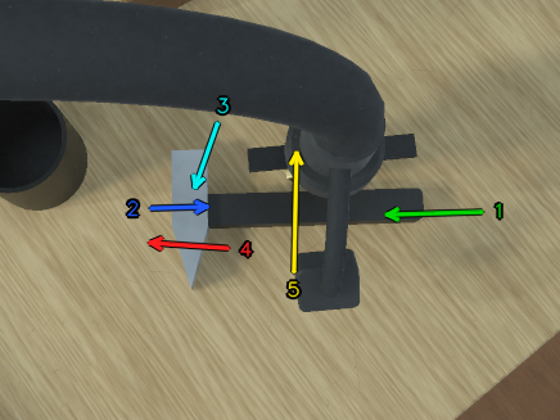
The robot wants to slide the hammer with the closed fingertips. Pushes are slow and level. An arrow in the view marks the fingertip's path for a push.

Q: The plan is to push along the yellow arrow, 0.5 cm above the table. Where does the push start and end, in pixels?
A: From [294, 271] to [296, 153]

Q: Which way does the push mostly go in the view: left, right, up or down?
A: up

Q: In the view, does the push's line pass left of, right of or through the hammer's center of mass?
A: Right of it

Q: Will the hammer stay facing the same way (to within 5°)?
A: No
